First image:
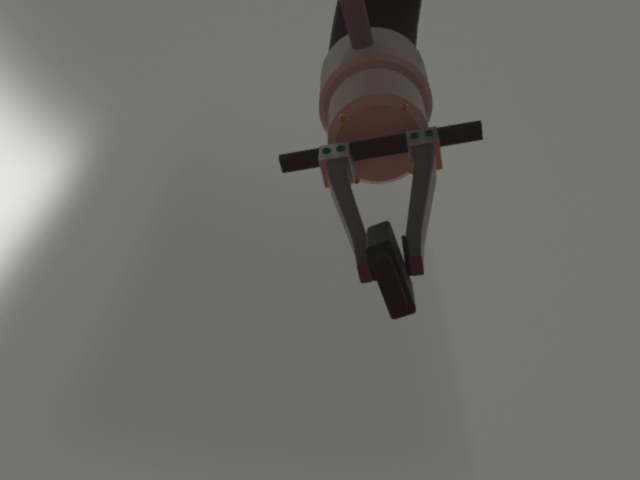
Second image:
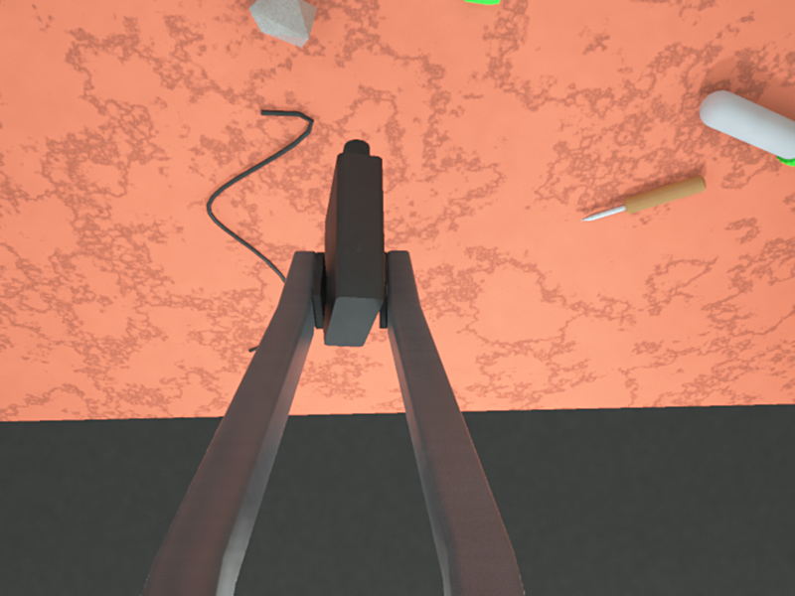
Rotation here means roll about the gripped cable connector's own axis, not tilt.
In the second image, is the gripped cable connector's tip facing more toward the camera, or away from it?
Away

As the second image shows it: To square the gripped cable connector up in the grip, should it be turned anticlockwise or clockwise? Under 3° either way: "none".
Anticlockwise
